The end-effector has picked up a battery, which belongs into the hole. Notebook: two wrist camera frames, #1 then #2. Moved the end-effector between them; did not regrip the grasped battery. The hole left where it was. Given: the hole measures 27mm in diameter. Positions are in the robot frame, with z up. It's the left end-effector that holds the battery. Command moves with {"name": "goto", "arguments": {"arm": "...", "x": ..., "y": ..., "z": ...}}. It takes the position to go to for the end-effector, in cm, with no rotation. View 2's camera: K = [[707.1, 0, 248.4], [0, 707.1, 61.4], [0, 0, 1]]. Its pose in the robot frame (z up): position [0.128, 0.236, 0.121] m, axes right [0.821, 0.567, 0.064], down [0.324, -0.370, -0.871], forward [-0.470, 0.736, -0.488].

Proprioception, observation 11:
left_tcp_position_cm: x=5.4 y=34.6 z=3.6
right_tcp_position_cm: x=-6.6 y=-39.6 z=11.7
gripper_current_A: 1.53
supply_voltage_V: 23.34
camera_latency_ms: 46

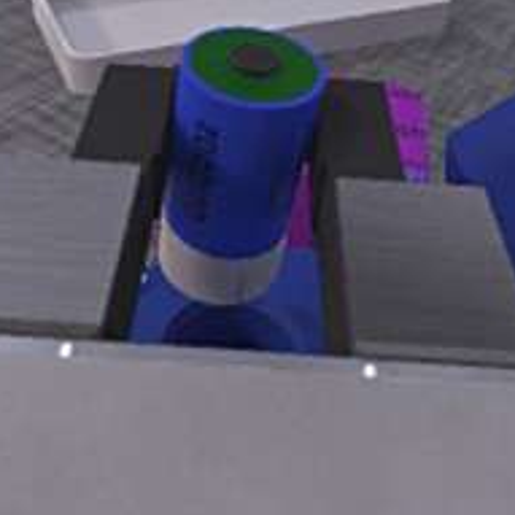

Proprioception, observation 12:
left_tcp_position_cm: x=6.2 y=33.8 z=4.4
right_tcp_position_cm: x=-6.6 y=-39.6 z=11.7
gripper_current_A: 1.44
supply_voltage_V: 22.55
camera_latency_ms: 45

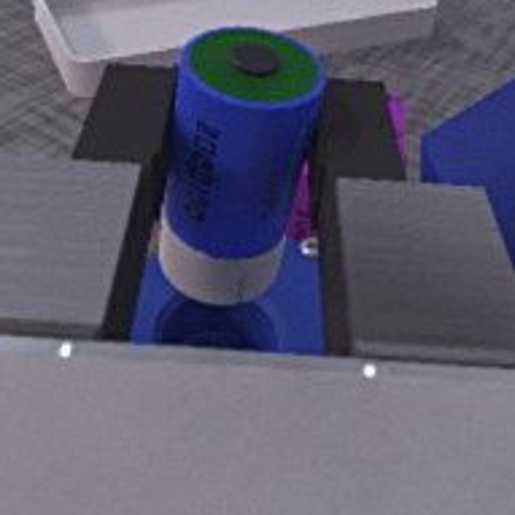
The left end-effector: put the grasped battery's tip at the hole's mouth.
{"name": "goto", "arguments": {"arm": "left", "x": 6.3, "y": 33.9, "z": 2.0}}
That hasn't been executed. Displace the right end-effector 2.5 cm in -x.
{"name": "goto", "arguments": {"arm": "right", "x": -9.1, "y": -39.6, "z": 11.7}}
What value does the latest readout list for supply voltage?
22.55 V
